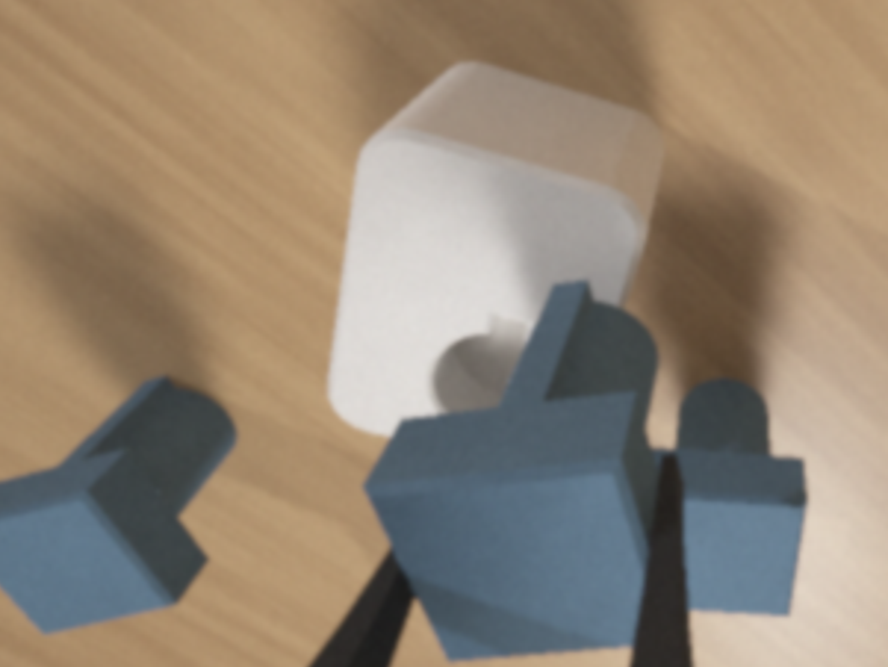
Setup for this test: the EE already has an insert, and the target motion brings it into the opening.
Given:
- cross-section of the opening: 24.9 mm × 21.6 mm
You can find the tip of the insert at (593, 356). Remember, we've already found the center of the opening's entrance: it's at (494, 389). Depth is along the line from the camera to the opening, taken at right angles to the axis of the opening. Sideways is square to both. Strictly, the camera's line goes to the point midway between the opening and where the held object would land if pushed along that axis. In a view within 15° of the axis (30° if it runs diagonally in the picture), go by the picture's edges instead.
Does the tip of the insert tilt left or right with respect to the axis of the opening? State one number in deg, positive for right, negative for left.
+1

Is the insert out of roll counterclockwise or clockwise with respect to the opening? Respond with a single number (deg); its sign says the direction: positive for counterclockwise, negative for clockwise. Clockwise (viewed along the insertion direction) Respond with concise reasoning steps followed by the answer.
Across its tip, its midline runs from (530, 364) to (657, 349)
Matched to the opening, that would run from (528, 338) to (656, 374)
So it's rolled about 27° counterclockwise
Answer: +27

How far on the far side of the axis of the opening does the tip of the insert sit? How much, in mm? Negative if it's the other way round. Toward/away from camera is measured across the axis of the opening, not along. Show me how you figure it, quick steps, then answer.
Tip at (593, 356), opening at (494, 389)
Gap along the axis ≈ 6.1 mm
Pushed straight in, it lands at (598, 336)
Its miss has a component of 81.3 px closer to the camera
Scale that way ≈ 4.93 px/mm
Offset = 81.3 / 4.93 = 16.5 mm
Answer: -16.5

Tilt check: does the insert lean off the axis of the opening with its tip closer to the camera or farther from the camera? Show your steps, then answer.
If it were straight, the insert would be seen about 34° from end-on
It's seen about 36° from end-on
Its rear end leans 36 - 34 = 2° farther from the camera, so its tip points closer to the camera
Answer: Closer
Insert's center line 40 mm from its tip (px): (533, 547)
